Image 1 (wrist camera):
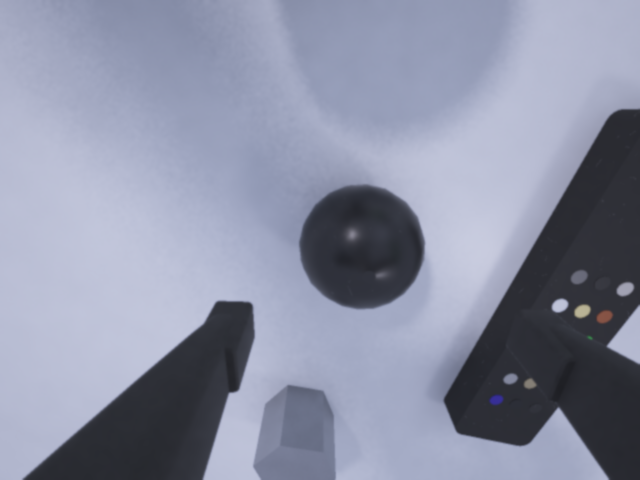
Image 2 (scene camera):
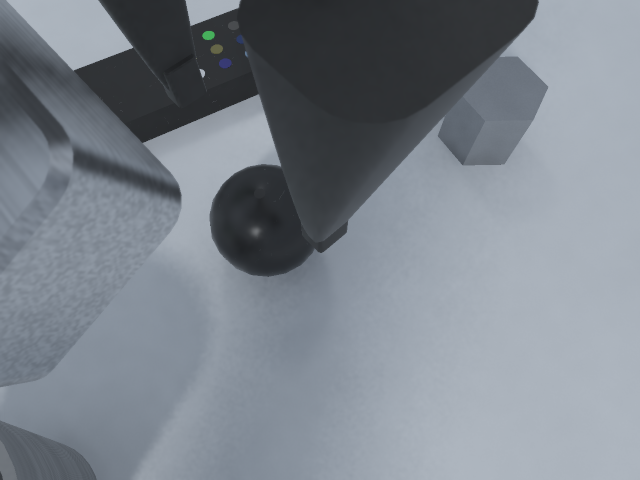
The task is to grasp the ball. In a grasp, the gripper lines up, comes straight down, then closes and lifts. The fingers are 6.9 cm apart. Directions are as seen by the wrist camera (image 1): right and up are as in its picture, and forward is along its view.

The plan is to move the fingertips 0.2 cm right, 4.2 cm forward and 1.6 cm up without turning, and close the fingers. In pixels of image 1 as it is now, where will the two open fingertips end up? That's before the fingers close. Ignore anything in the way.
(280, 253) and (450, 258)

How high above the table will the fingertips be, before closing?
3.1 cm

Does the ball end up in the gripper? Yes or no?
Yes

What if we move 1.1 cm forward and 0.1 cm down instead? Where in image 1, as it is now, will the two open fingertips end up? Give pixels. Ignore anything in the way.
(261, 316) and (488, 323)

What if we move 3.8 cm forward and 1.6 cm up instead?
(275, 254) and (450, 259)

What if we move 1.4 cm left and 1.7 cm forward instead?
(220, 307) and (434, 313)

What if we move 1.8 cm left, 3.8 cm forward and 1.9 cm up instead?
(228, 248) and (404, 253)
